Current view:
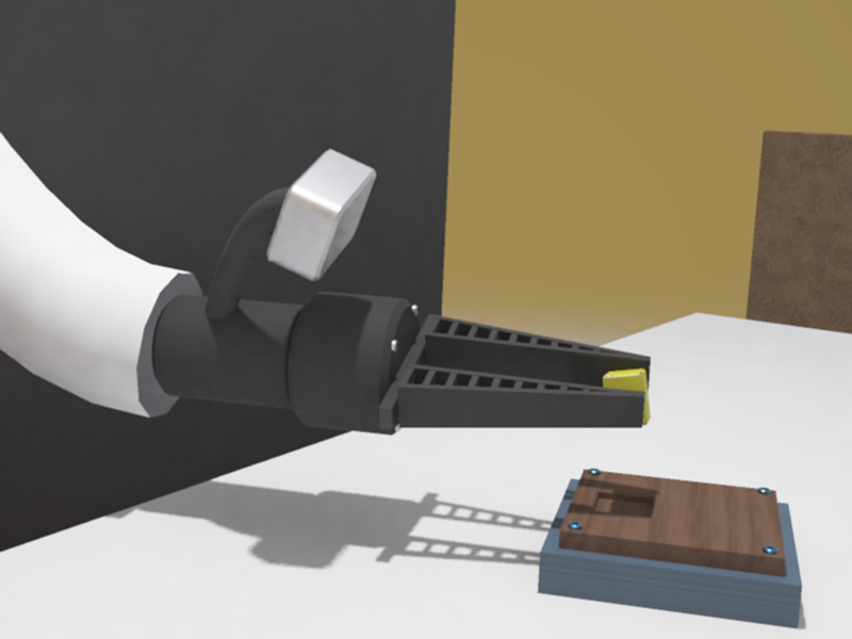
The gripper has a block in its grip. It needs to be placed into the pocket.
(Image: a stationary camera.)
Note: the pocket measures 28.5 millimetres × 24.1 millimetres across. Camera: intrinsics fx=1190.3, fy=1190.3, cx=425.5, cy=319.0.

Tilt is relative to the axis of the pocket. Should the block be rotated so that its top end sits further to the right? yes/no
yes
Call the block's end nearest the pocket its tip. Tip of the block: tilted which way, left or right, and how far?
10° to the right
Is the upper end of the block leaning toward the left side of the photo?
Yes
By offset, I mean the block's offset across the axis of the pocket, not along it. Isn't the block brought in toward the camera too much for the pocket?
Yes
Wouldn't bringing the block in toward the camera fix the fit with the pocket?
No
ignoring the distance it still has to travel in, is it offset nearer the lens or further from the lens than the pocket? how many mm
nearer the lens, 4.1 mm
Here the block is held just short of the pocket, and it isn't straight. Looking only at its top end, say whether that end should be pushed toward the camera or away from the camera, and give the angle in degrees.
Toward the camera, 8°
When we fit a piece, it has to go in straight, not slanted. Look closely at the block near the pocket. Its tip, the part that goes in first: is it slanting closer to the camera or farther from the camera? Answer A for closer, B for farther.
A
